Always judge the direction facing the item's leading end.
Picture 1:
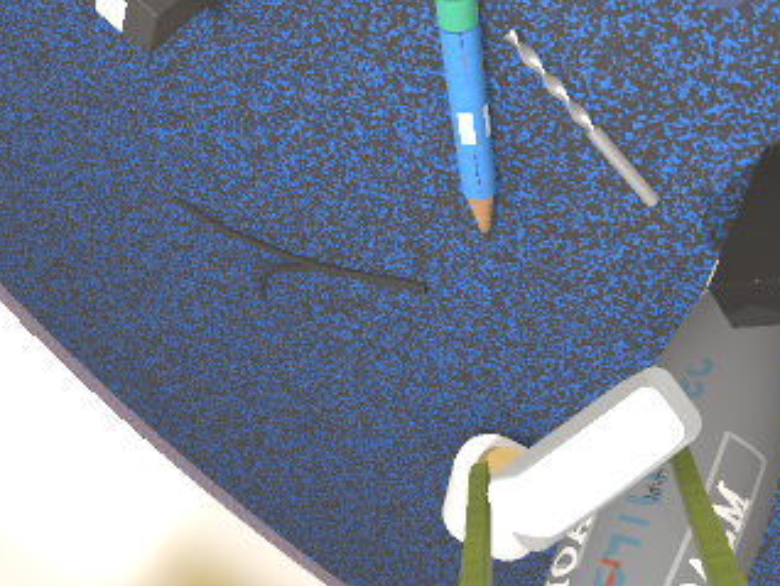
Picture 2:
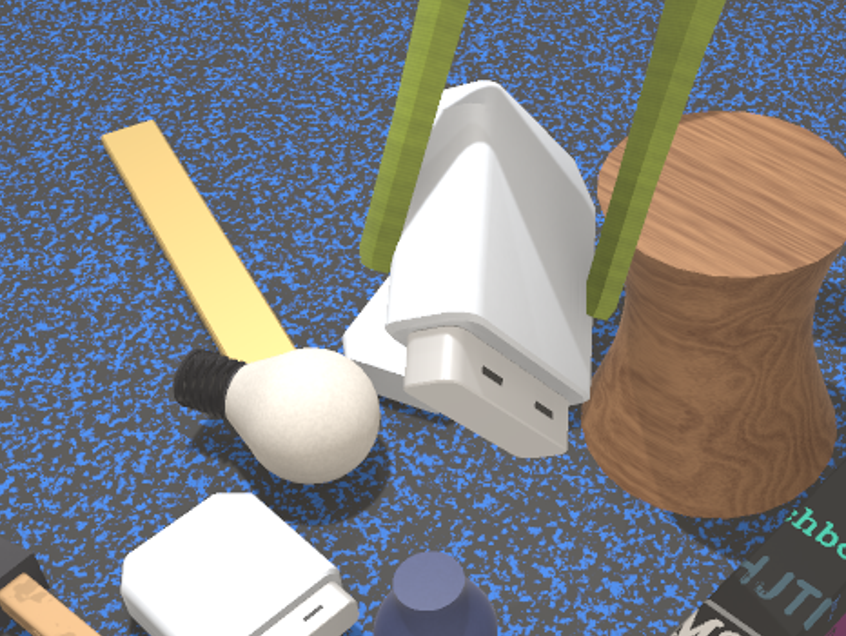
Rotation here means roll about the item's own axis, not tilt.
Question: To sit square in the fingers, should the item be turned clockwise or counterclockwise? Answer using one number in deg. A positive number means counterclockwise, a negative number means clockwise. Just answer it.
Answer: 28

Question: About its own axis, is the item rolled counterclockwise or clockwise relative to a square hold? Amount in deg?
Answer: clockwise, 28 deg
